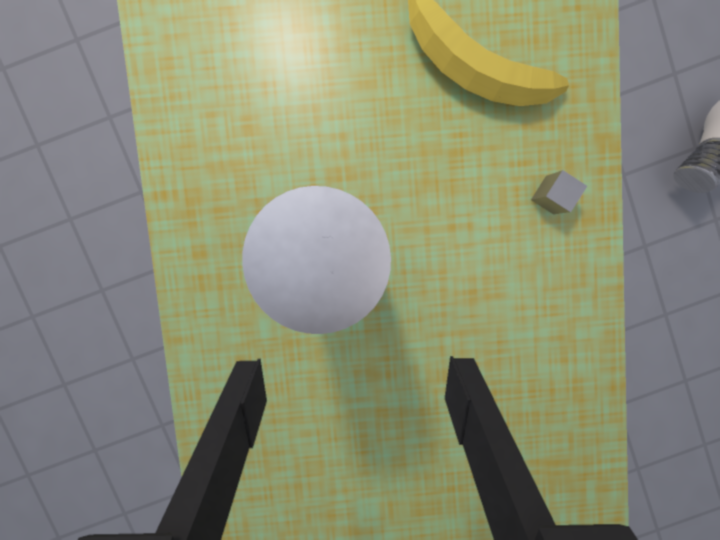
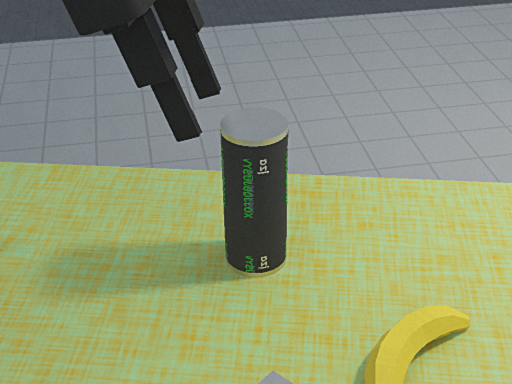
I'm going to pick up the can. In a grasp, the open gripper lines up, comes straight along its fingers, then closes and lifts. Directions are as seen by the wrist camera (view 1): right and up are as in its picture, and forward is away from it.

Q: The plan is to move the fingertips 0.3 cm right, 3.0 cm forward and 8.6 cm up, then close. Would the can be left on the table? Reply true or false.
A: true

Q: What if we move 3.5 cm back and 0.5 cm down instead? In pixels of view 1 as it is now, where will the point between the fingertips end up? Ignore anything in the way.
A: (354, 450)

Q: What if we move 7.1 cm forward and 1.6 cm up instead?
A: (357, 307)

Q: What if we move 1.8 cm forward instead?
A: (356, 363)

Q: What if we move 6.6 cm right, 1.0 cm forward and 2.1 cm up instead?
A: (538, 311)
